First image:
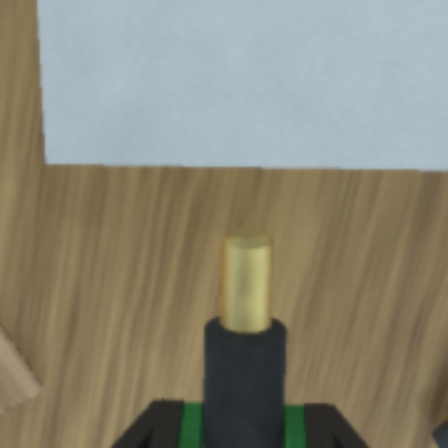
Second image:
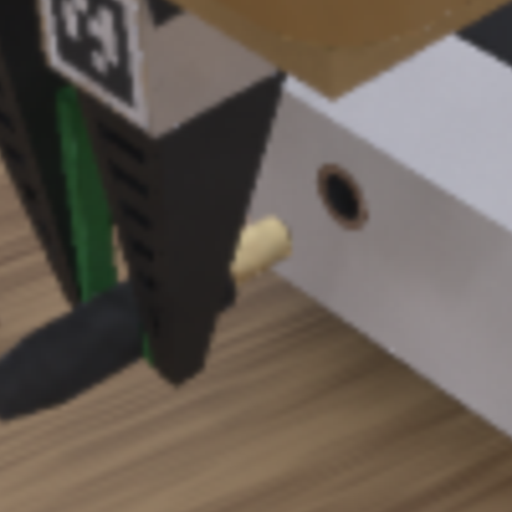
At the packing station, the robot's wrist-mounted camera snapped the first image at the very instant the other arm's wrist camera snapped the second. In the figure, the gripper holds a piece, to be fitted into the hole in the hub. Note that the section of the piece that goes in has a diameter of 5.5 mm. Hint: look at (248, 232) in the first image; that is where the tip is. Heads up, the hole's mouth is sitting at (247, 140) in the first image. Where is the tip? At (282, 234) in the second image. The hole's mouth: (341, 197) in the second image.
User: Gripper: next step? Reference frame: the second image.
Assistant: It's lined up and straight, so guide it straight in.
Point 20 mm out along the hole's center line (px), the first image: (244, 321)
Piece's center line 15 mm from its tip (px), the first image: (244, 362)
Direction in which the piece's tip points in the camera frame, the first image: [0.02, -0.95, -0.31]
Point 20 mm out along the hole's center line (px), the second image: (218, 268)
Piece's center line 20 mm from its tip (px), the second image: (152, 308)
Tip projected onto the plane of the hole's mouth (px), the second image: (342, 199)
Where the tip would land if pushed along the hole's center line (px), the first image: (249, 139)
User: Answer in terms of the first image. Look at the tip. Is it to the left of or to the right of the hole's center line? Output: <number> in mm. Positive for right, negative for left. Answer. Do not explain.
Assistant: +0.2
